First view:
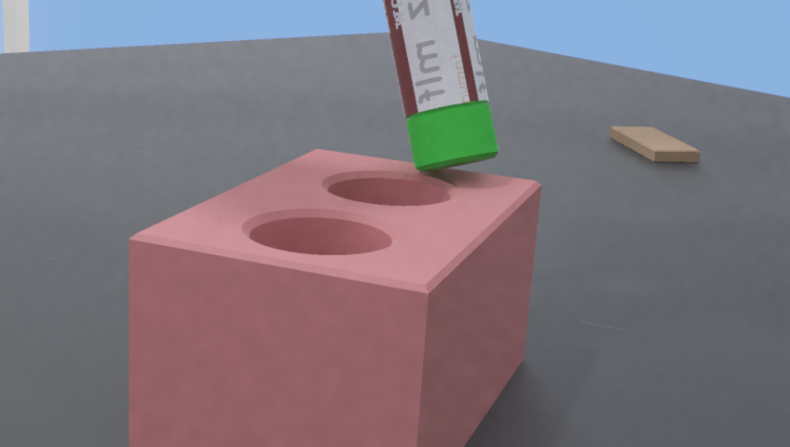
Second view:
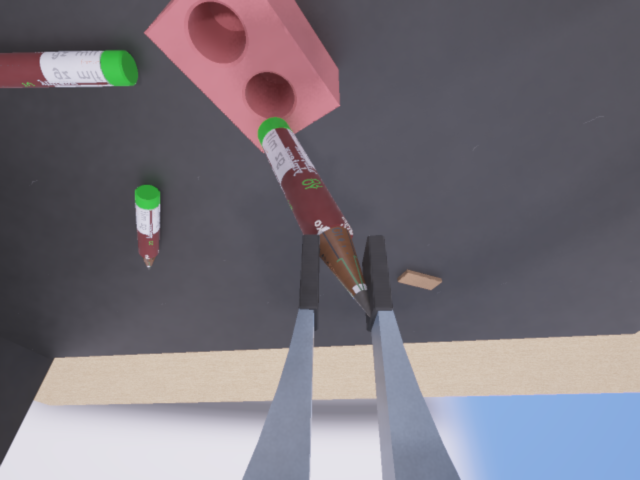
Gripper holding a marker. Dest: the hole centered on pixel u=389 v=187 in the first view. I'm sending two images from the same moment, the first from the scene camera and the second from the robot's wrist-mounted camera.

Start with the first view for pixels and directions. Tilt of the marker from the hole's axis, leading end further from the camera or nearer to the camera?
Nearer

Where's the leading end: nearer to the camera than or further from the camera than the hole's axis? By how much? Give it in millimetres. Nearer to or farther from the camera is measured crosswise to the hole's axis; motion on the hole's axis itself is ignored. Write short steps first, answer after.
The first view: leading end at [457, 164], hole at [389, 187]
The second view: leading end at [273, 131], hole at [269, 98]
Let g be the gap along the axis, d the offset away from the first view's camera, and s the offset to the right in the first view
s ≈ 13.5 mm
In the first view it looks 5.6 mm out along the axis: 0.97 g + 0.25 d - 0.01 s = 5.6
In the second view it looks 5.3 mm across the axis (right is positive): 0.94 d - 0.35 s = 5.3
Solving: g = 3.2 mm, d = 10.7 mm
Answer: Further, 10.7 mm

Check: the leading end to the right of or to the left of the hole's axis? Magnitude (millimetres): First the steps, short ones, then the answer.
Leading end at [457, 164], hole at [389, 187]
Gap along the axis ≈ 3.1 mm
Pushed straight in, it lands at [456, 179]
Its miss has a component of 66.1 px to the right
Scale that way ≈ 4.89 px/mm
Offset = 66.1 / 4.89 = 13.5 mm
Answer: Right, 13.5 mm

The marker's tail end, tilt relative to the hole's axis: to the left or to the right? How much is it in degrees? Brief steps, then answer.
Leading end at [457, 164]
30 mm back along its center line: [430, 23]
If it were straight, that would be at [469, 19]
The difference has a component of 38.6 px to the left
At about 4.89 px/mm, that's 38.6 / 4.89 = 7.9 mm
Its tail end leans asin(7.9 / 30) = 15° that way, so its leading end points to the right
Answer: Left, 15°
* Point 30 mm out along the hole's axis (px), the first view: [399, 37]
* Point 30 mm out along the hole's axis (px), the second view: [262, 133]
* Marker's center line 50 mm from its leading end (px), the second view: [303, 188]
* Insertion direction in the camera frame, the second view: [0.01, -0.78, 0.62]
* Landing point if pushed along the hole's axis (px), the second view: [273, 128]

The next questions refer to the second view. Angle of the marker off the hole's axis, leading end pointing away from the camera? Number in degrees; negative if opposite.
9
